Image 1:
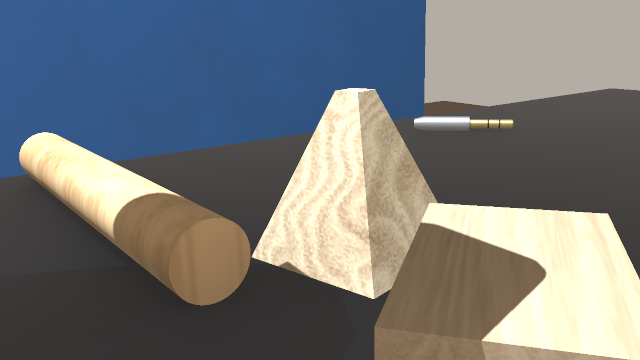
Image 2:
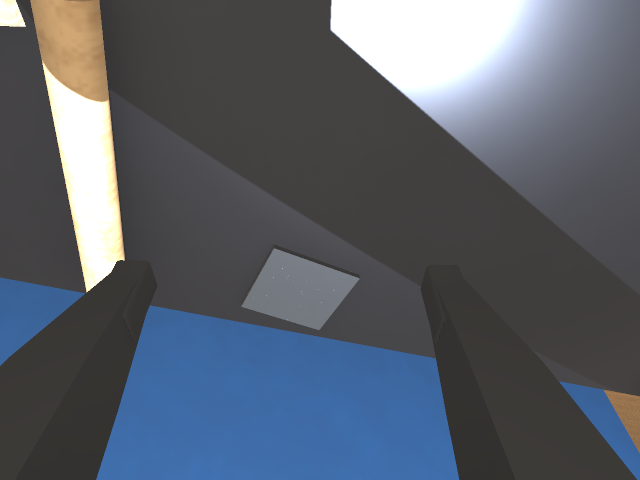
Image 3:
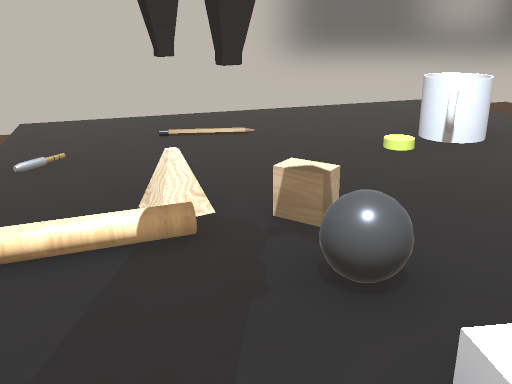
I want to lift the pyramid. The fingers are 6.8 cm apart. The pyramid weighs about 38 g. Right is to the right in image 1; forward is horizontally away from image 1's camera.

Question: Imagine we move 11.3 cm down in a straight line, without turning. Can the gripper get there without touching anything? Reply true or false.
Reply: true
